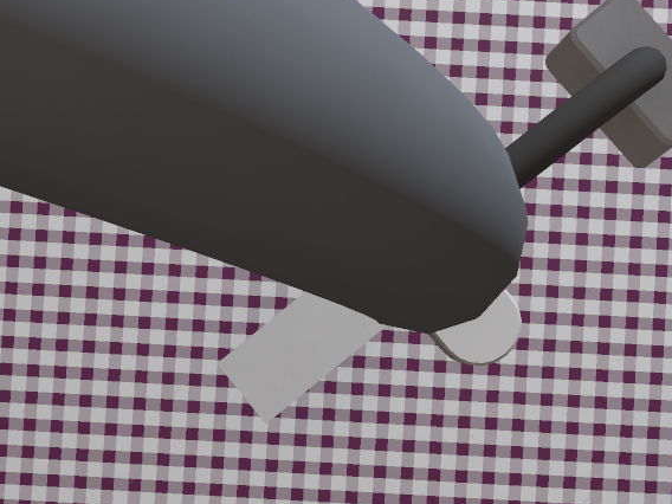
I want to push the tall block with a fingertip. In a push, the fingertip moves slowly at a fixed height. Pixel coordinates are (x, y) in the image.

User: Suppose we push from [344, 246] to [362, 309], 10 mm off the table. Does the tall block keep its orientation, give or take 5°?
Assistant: No
